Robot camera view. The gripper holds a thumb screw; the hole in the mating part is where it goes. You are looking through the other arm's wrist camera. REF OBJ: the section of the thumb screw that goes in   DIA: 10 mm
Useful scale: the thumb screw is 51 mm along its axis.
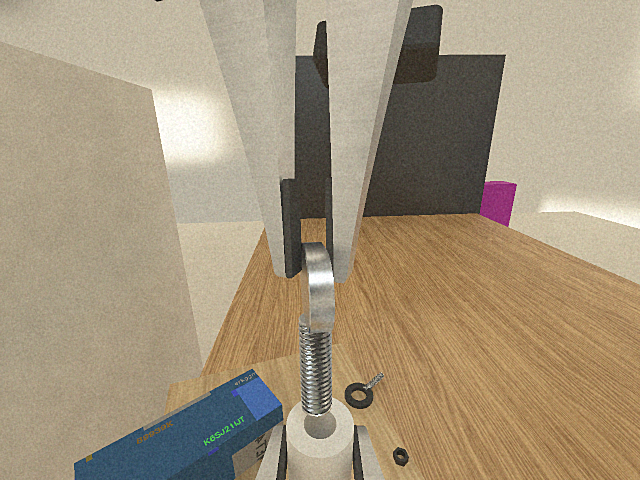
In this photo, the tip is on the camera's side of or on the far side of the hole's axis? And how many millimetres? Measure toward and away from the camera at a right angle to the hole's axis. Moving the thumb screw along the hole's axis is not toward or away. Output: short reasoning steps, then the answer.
Tip at [316, 405], hole at [320, 423]
Gap along the axis ≈ 12.0 mm
Pushed straight in, it lands at [316, 433]
Its miss has a component of 10.1 px towards the camera
Scale that way ≈ 2.8 px/mm
Offset = 10.1 / 2.8 = 3.6 mm
Answer: 3.6 mm to the camera's side

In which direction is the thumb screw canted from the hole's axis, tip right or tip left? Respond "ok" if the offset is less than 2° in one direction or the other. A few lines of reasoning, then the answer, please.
Tip at [316, 405]
50 mm back along its center line: [313, 251]
If it were straight, that would be at [316, 258]
The difference has a component of 3.2 px left
At about 3.72 px/mm, that's 3.2 / 3.72 = 0.9 mm
Its rear end leans asin(0.9 / 50) = 1° that way, so its tip points right
Answer: ok

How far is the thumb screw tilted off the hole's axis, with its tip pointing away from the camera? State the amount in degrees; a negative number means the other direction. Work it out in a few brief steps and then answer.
Tip at [316, 405]
50 mm back along its center line: [313, 251]
If it were straight, that would be at [316, 258]
The difference has a component of 8.6 px away from the camera
At about 1.41 px/mm, that's 8.6 / 1.41 = 6.1 mm
Its rear end leans asin(6.1 / 50) = 7° that way, so its tip points towards the camera
Answer: -7

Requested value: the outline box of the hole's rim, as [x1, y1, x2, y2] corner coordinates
[303, 409, 336, 439]

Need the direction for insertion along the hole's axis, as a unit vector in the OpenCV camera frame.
[0.00, 0.94, 0.33]

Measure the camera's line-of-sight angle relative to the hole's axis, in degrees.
39

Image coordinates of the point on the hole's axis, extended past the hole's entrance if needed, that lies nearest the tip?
[320, 396]
